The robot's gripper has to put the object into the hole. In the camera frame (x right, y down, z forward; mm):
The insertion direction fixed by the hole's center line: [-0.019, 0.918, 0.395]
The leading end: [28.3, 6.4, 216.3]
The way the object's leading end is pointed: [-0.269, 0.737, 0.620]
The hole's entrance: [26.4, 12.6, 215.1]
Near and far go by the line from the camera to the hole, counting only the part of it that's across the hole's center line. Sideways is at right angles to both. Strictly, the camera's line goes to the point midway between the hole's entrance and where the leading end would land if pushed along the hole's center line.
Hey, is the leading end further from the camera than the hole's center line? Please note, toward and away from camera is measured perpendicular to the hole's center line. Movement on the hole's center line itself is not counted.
Yes
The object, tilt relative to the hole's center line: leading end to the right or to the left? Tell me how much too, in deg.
Left, 17°
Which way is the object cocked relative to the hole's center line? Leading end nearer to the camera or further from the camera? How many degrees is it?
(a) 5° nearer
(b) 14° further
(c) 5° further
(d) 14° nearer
b
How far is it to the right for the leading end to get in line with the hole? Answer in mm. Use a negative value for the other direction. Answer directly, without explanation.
-1.3
